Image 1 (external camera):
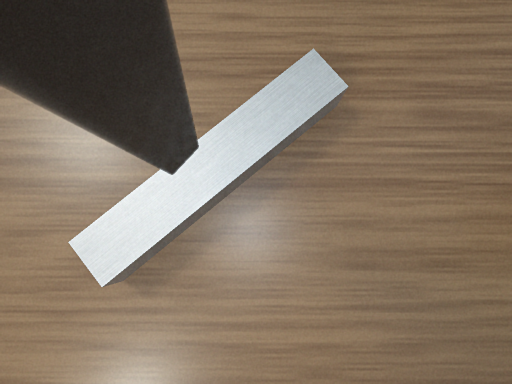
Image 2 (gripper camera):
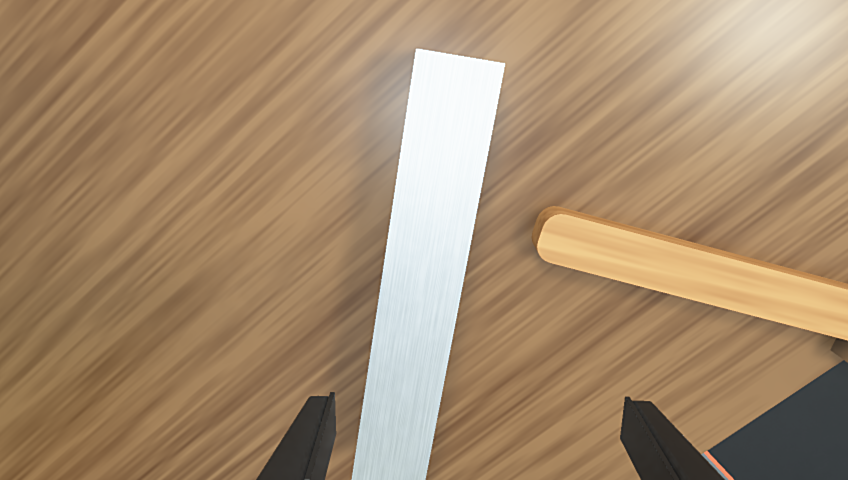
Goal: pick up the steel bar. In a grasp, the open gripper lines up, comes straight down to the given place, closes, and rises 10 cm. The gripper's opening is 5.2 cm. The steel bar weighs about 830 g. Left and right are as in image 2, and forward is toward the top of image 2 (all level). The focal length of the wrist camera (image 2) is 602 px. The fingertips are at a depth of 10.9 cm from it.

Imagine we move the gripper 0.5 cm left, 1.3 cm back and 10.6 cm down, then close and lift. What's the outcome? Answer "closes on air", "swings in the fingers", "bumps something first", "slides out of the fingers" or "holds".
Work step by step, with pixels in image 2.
Open fingertips: (367, 278) and (513, 280)
Their height above the table: 1.1 cm
Way in: clear.
The fingers overlap it by 1.5 cm from their tips.
Width at the pads: 2.7 cm
Once gripped, the pads press on it about 5° from head-on.
Weight: about 830 g
Center of mass: (420, 280), 0.0 cm horizontally from the middle of where it's gripped
The pads can hold that.
Answer: holds
